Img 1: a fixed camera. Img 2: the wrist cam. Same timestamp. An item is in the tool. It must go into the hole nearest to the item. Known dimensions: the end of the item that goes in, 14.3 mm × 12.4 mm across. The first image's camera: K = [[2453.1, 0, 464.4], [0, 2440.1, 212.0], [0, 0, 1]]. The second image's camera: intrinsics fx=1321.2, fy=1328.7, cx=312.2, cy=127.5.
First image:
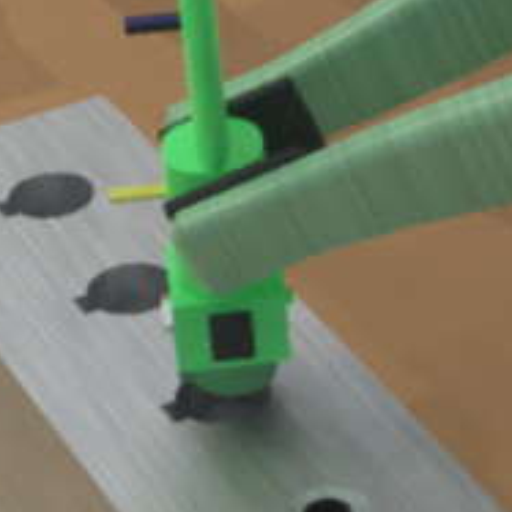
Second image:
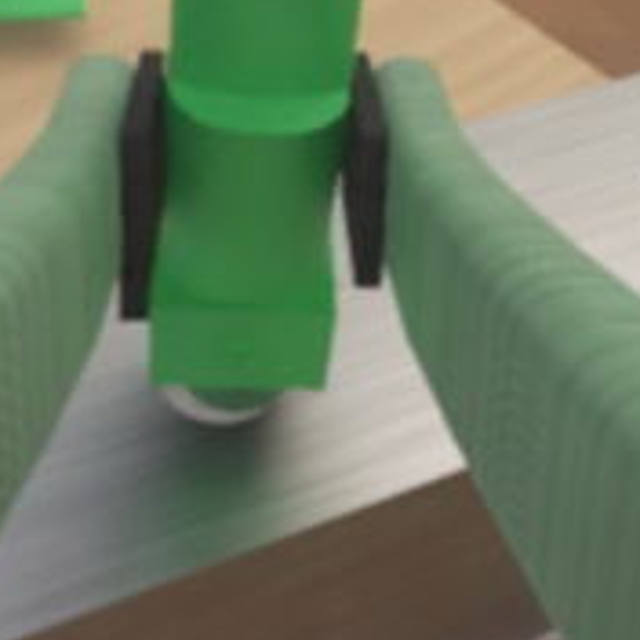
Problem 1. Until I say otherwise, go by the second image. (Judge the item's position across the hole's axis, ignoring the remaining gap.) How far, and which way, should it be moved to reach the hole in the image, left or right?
1.3 mm left

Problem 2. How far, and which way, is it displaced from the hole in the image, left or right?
1.3 mm right

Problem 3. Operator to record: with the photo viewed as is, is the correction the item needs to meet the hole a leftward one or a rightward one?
Leftward

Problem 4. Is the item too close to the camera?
Yes.

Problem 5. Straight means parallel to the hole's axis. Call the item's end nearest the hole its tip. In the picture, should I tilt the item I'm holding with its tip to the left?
No

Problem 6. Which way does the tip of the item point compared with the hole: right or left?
Left

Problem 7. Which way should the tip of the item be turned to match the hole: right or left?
Right

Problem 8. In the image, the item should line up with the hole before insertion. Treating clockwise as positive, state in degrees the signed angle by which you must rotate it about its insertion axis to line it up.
-23°

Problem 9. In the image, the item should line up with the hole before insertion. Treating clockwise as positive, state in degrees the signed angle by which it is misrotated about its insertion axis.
+23°
